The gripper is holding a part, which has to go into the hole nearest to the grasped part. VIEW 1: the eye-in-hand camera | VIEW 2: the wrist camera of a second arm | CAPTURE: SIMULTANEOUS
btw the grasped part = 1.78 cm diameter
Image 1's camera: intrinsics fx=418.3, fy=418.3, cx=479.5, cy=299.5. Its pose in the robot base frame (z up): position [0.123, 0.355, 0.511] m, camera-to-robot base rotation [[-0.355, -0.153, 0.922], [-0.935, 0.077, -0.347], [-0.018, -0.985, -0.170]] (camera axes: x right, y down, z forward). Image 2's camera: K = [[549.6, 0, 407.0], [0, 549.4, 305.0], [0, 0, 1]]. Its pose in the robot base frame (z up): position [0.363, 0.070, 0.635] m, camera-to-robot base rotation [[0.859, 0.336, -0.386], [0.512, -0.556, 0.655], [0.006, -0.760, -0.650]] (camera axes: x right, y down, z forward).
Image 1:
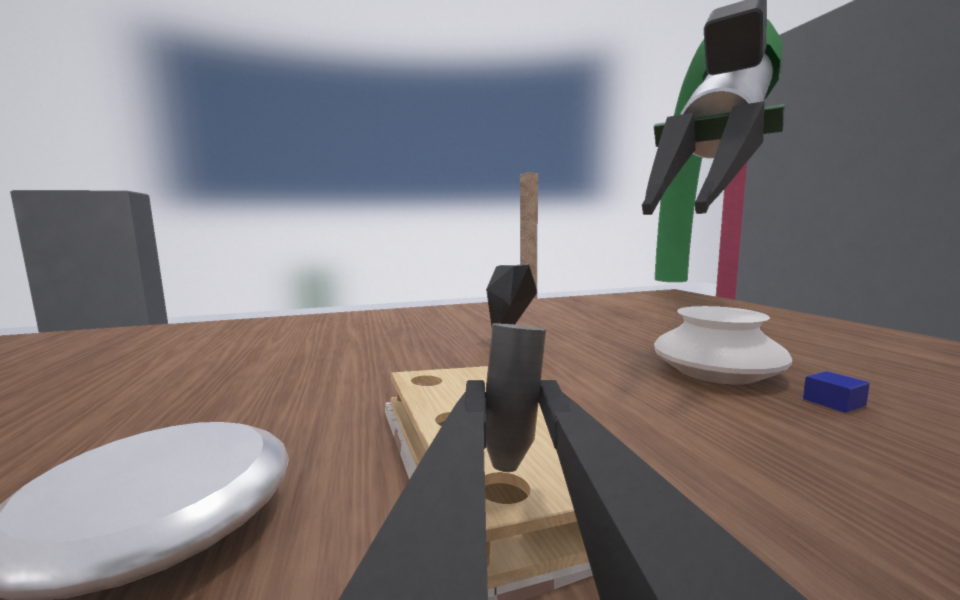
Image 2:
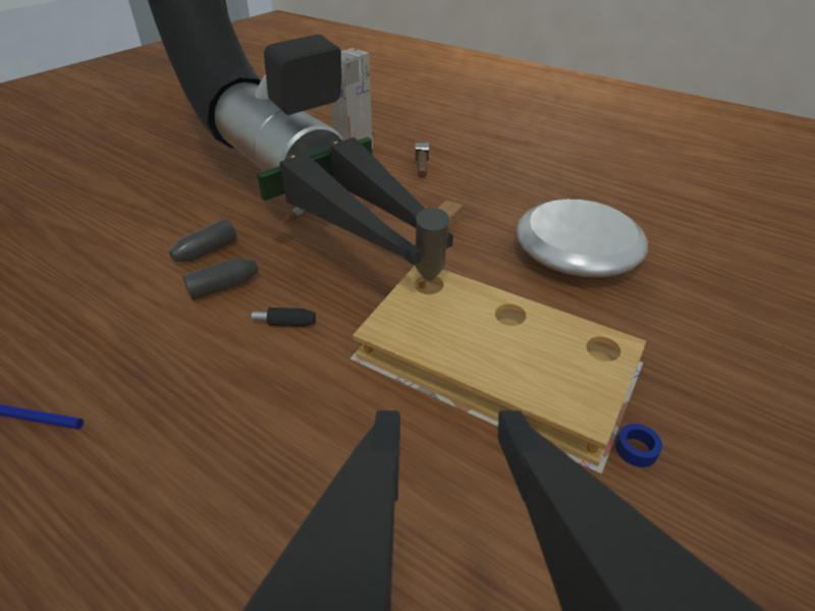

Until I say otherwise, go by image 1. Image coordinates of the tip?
(504, 466)
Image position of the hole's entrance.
(503, 487)
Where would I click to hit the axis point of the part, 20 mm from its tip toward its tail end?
(510, 406)
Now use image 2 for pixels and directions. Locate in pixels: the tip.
(428, 275)
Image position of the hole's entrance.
(429, 284)
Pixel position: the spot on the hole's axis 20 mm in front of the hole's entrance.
(428, 259)
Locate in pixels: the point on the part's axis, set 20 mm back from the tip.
(430, 252)
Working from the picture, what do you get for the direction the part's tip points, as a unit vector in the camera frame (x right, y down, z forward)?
[-0.01, 0.61, 0.79]
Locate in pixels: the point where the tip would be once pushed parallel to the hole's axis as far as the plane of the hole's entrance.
(429, 284)
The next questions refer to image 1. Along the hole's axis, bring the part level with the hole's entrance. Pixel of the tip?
(503, 487)
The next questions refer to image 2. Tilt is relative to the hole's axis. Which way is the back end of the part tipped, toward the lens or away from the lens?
Toward the lens
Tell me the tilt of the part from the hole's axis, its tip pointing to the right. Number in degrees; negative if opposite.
-3
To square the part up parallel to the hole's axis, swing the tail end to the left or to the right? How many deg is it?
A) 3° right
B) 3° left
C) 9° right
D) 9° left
B
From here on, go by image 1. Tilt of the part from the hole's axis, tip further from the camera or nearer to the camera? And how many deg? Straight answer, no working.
8° nearer
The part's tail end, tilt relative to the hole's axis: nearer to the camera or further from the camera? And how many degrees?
8° further
